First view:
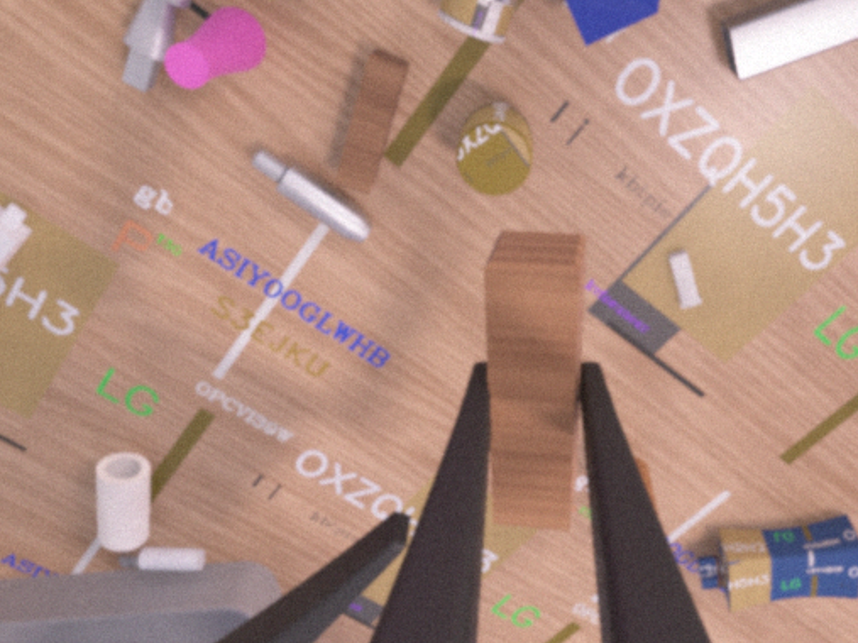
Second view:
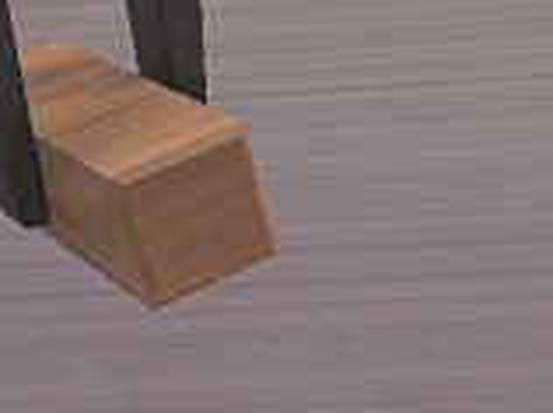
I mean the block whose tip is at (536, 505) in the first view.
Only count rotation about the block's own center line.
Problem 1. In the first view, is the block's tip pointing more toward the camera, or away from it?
Away

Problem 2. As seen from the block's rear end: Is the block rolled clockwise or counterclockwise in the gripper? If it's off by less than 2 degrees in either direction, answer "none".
Clockwise

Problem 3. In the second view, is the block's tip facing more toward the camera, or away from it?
Toward
